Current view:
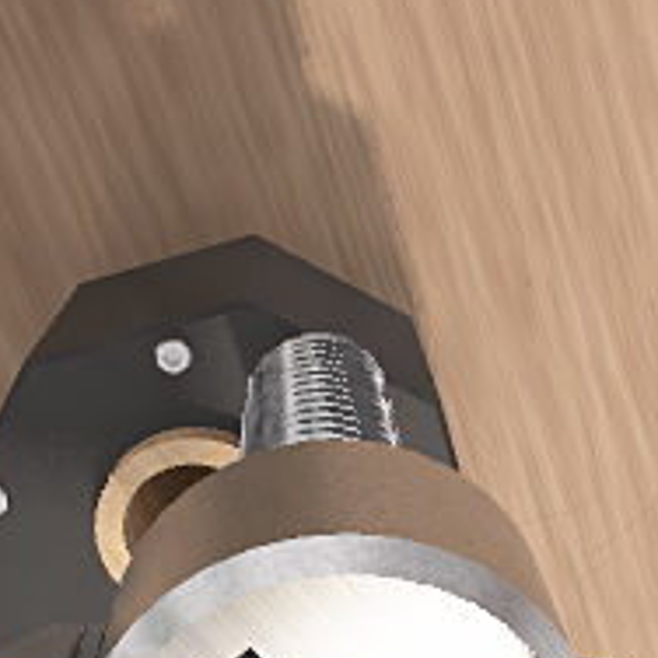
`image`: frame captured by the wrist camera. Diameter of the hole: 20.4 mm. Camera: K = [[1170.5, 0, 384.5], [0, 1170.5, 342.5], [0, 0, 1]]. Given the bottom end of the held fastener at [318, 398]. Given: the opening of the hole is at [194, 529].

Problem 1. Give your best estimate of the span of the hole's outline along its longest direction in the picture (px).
143

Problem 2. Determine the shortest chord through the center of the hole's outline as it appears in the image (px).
128

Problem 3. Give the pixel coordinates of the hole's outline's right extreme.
[265, 533]

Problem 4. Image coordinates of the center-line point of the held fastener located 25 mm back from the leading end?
[322, 470]

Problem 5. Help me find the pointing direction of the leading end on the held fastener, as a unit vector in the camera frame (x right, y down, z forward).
[-0.07, -0.29, 0.95]

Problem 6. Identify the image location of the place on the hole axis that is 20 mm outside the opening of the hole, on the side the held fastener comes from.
[182, 599]

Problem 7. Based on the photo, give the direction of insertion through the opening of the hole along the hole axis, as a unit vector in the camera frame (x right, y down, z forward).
[-0.07, -0.29, 0.95]

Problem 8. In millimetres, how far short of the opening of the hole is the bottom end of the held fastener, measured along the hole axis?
2.2 mm

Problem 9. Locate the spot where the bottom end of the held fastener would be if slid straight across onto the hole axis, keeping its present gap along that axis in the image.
[193, 536]

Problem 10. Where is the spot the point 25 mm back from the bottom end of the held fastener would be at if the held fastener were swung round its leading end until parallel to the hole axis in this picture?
[322, 470]

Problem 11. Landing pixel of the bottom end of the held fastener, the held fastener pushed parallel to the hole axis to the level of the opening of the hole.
[317, 393]

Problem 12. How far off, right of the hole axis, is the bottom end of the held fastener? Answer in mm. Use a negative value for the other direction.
15.8

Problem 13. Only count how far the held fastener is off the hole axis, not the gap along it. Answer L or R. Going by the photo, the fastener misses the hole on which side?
R

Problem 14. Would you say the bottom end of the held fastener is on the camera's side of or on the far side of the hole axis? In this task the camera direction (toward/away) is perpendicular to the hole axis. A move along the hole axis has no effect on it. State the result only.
camera's side
